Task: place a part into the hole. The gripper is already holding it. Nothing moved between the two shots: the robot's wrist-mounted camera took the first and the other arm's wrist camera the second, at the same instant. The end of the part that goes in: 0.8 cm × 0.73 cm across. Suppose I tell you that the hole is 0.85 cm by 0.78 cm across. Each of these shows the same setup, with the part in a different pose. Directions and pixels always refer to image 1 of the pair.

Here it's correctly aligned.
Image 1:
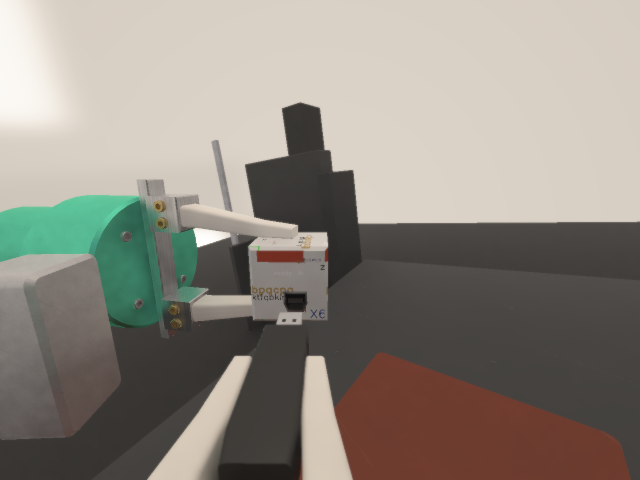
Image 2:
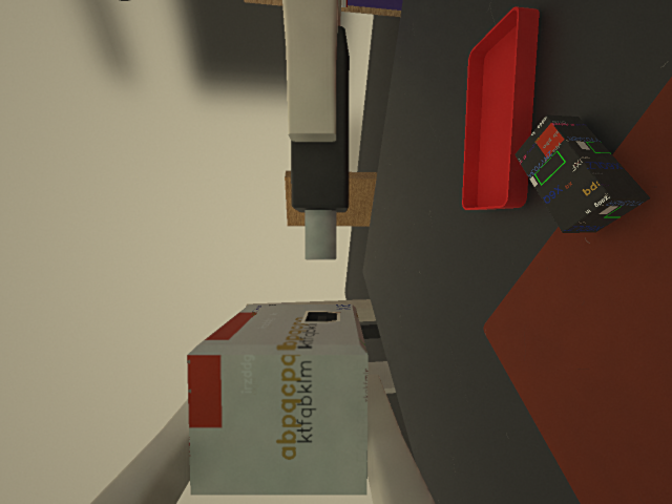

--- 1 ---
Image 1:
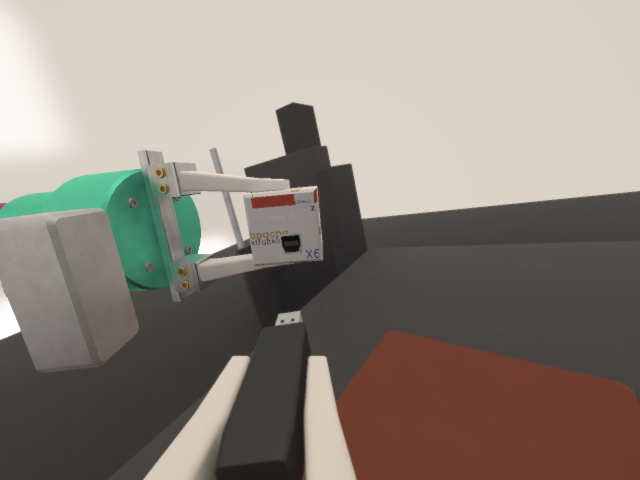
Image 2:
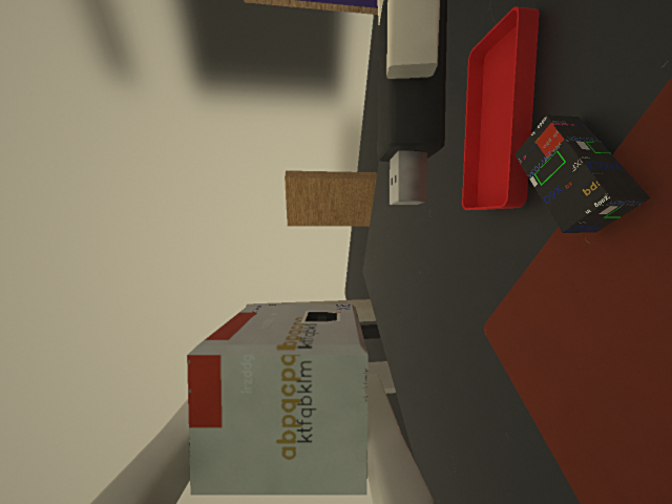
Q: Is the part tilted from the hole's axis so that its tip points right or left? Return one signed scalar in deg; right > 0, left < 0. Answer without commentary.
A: 0
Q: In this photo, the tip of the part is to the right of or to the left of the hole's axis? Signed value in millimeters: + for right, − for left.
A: 9.0
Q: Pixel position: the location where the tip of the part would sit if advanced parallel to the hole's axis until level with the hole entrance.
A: (298, 287)
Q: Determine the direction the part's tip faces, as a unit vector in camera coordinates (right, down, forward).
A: [0.00, -0.23, 0.97]
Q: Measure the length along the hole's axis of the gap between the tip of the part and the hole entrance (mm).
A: 28.6 mm

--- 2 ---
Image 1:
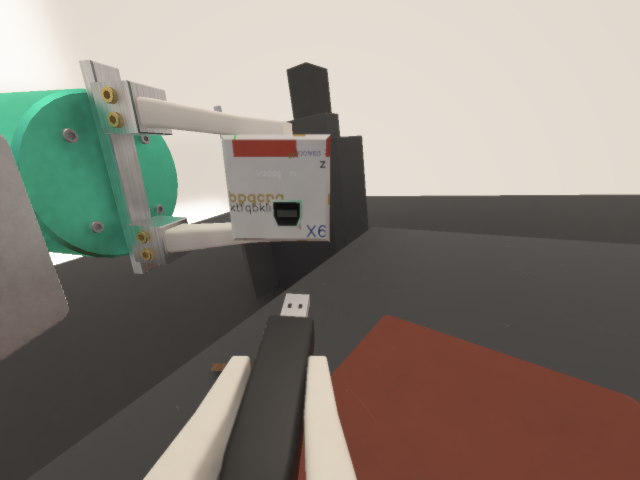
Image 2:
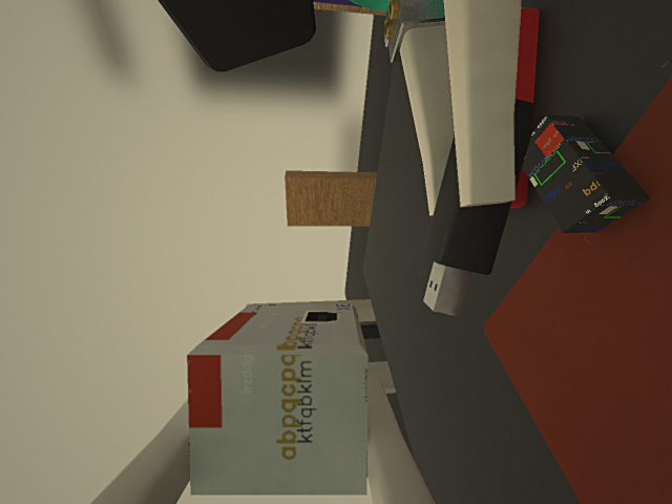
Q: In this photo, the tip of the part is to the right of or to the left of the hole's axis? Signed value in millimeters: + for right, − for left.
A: 12.6
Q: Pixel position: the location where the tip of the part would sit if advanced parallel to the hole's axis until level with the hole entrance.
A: (298, 299)
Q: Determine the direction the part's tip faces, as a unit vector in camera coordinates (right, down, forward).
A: [0.08, -0.52, 0.85]
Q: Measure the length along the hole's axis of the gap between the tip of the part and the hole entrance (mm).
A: 1.1 mm
